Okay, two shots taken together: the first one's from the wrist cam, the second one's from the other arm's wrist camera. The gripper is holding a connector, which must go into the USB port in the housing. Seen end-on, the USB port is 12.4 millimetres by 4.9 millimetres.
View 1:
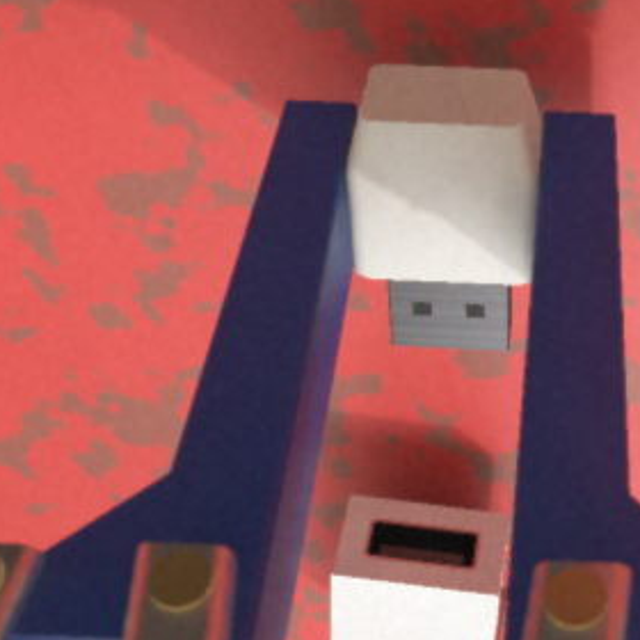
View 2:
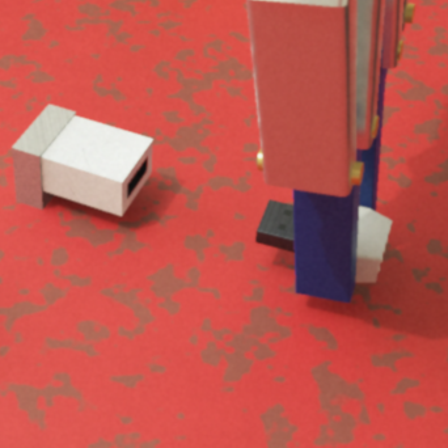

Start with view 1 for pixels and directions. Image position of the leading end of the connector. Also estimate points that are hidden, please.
(452, 334)

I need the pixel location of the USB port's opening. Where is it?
(423, 544)

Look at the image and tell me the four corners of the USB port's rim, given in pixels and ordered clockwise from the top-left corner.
(373, 520), (478, 534), (473, 568), (366, 554)

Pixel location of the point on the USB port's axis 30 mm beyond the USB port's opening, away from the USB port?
(435, 366)

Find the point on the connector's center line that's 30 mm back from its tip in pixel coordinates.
(444, 100)

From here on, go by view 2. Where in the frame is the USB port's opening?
(137, 177)

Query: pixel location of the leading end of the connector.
(262, 220)

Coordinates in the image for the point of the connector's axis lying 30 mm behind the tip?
(381, 250)

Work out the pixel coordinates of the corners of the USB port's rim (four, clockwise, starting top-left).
(147, 156), (146, 170), (127, 198), (127, 184)

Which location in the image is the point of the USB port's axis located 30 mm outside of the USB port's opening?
(245, 211)

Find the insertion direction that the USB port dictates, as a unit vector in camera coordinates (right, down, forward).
[-0.91, -0.30, 0.29]

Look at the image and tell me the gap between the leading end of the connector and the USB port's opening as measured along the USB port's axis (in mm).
35.0 mm

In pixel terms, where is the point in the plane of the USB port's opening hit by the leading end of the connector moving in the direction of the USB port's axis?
(134, 180)

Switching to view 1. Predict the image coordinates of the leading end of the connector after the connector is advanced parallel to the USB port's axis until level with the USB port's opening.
(435, 545)

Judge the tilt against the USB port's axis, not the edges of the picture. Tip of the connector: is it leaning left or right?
Right.

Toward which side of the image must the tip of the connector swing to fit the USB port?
Left

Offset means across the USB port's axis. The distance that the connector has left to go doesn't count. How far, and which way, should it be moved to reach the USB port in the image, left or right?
1.5 mm left

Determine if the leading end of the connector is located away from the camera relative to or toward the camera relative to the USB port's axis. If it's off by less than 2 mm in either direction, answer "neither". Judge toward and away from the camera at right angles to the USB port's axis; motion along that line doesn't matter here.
neither
